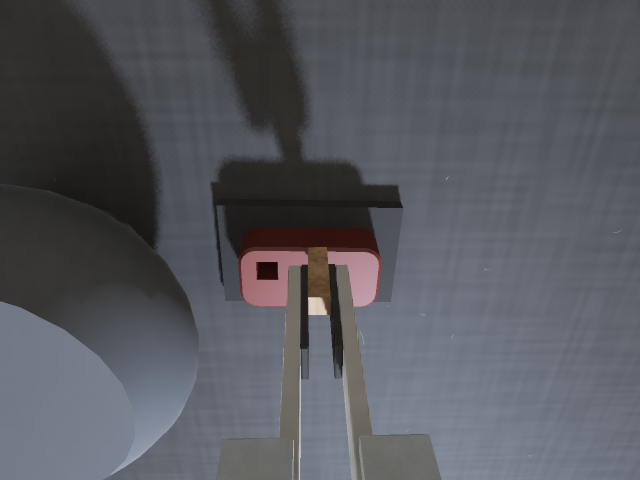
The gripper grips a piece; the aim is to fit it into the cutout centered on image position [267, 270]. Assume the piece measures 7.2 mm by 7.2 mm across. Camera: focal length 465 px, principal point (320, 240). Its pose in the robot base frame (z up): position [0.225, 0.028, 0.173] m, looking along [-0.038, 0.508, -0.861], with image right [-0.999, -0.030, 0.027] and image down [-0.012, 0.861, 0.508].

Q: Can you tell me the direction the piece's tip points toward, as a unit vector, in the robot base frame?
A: [0.00, 0.00, -1.00]

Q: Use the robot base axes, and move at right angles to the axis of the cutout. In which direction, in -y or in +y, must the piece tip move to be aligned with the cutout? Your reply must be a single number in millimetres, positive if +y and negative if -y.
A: 8.8

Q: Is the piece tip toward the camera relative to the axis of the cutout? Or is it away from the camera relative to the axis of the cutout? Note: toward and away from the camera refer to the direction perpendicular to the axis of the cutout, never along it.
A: Toward

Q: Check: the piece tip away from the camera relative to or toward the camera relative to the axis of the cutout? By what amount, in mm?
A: 9.5 mm toward

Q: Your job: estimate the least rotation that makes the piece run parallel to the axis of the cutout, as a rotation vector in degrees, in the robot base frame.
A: [0, 0, 0]
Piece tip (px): (317, 255)
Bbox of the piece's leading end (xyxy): [307, 247, 327, 263]
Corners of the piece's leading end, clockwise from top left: (307, 247), (327, 247), (326, 263), (308, 263)
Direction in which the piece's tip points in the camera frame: [-0.03, -0.51, 0.86]
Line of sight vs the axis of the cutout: 35°
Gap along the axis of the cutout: 2.1 mm
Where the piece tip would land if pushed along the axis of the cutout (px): (317, 252)
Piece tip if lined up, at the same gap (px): (266, 274)
